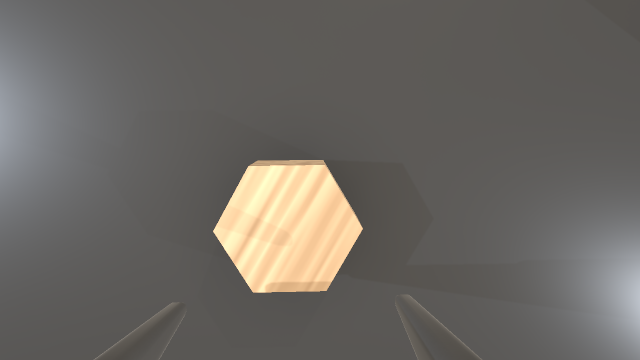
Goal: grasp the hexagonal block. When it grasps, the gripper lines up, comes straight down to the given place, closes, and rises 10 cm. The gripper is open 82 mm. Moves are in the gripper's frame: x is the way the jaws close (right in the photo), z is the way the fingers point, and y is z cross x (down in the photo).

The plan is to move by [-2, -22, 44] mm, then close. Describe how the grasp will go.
It's held firmly, and lifts cleanly.
